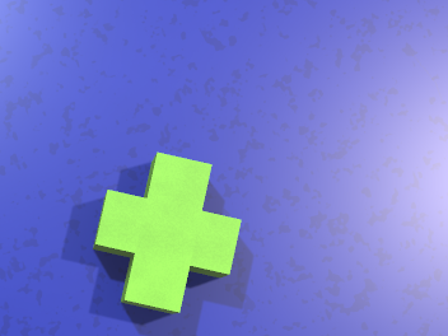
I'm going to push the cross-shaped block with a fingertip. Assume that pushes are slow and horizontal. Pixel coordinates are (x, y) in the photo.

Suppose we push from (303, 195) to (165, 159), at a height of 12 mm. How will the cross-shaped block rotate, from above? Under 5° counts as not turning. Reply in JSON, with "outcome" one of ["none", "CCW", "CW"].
{"outcome": "CCW"}
